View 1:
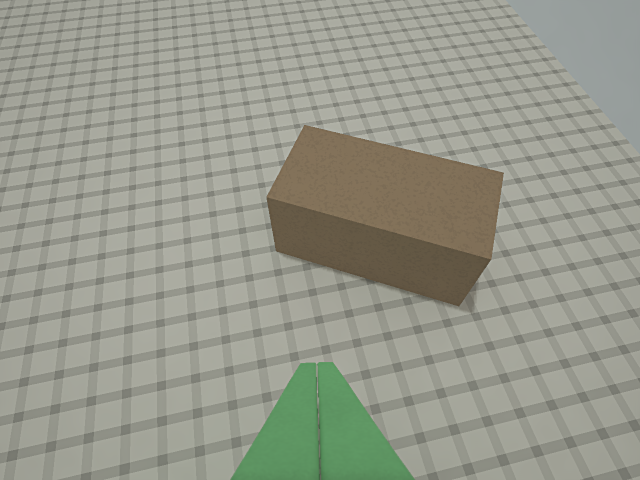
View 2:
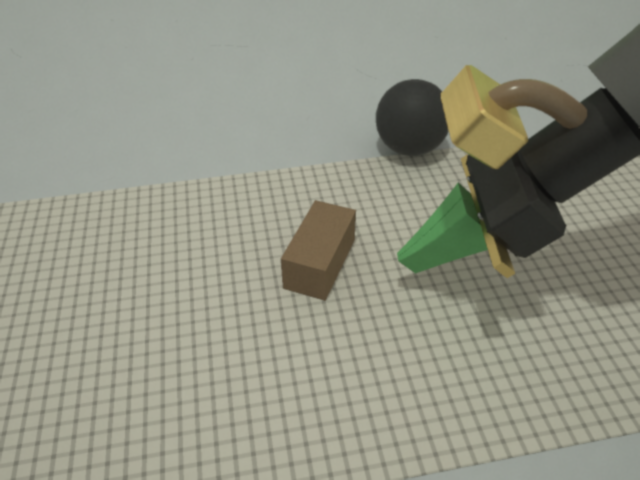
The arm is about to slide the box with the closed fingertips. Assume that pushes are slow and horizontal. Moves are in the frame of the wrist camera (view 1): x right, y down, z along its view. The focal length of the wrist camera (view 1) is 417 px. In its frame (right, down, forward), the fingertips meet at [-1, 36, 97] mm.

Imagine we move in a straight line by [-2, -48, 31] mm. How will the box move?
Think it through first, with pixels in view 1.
The push goes from [317, 396] to [313, 201].
In view 1, it goes mostly up.
The center of mass is at [381, 214]. Projected to the push's height, it's at [383, 201].
The push's line passes left of the center of mass.
Pushing up, left of the center of mass, turns it clockwise.
Answer: It slides, and turns clockwise by about 25° (seen from above).
